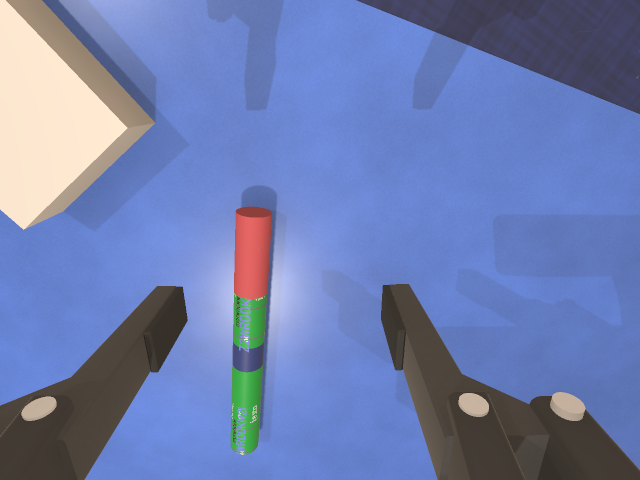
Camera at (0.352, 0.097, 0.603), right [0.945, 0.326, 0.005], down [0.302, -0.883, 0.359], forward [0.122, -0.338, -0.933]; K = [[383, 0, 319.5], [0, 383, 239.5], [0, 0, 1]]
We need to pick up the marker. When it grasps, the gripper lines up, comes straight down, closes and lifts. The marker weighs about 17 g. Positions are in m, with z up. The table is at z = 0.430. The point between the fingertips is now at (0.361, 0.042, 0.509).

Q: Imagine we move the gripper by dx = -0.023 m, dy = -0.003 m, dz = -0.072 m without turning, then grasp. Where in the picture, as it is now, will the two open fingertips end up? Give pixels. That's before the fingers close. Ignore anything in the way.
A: (185, 213) and (307, 212)

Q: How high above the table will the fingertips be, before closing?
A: 0.007 m

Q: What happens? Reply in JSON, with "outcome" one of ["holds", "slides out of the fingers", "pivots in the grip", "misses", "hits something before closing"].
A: {"outcome": "holds"}

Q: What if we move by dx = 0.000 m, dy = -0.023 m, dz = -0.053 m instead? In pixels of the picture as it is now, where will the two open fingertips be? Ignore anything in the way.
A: (215, 284) and (343, 283)

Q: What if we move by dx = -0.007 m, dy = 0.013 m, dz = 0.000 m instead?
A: (171, 255) and (377, 253)

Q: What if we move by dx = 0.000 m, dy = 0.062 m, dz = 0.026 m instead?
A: (213, 68) and (552, 66)

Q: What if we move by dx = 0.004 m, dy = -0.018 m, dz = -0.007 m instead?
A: (193, 342) and (367, 341)

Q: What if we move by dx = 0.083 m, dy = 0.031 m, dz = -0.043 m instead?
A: (451, 239) and (594, 238)

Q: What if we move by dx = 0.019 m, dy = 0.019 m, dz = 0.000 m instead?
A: (268, 264) and (471, 262)

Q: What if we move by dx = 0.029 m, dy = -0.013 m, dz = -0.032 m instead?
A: (281, 310) and (426, 309)
